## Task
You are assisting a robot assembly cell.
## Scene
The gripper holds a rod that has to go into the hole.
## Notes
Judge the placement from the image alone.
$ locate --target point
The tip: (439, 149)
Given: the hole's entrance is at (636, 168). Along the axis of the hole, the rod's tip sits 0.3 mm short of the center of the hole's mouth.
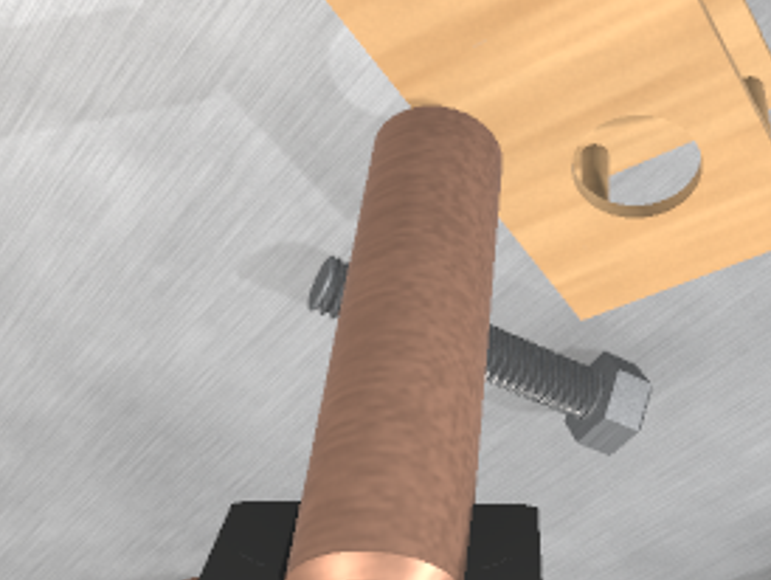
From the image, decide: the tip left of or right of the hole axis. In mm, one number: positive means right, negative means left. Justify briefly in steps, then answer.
Tip at (439, 149), hole at (636, 168)
Gap along the axis ≈ 0.3 mm
Pushed straight in, it lands at (439, 147)
Its miss has a component of 198.0 px left
Scale that way ≈ 7.06 px/mm
Offset = 198.0 / 7.06 = 28.0 mm
Final answer: -28.0
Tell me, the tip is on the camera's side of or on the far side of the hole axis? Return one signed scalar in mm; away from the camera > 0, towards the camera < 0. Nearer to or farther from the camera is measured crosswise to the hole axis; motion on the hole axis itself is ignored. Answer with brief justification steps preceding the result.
Tip at (439, 149), hole at (636, 168)
Gap along the axis ≈ 0.3 mm
Pushed straight in, it lands at (439, 147)
Its miss has a component of 8.9 px towards the camera
Scale that way ≈ 5.59 px/mm
Offset = 8.9 / 5.59 = 1.6 mm
Final answer: -1.6
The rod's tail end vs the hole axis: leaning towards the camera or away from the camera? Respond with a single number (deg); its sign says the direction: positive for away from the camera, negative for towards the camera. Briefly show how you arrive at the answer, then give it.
If it were straight, the rod would be seen about 39° from end-on
It's seen about 40° from end-on
Its tail end leans 40 - 39 = 1° away from the camera, so its tip points towards the camera
Final answer: 1
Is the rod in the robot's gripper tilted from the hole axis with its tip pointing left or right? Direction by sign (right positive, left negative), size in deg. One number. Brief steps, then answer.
Tip at (439, 149)
50 mm back along its center line: (398, 438)
If it were straight, that would be at (396, 433)
The difference has a component of 1.2 px right
At about 9.13 px/mm, that's 1.2 / 9.13 = 0.1 mm
Its tail end leans asin(0.1 / 50) = 0° that way
Final answer: 0
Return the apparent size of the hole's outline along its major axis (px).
131 px
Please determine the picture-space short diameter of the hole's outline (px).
102 px
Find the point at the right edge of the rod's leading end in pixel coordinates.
(489, 152)
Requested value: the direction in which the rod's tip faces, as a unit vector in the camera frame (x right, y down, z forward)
[0.00, -0.76, 0.65]
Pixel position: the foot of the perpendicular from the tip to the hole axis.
(636, 170)
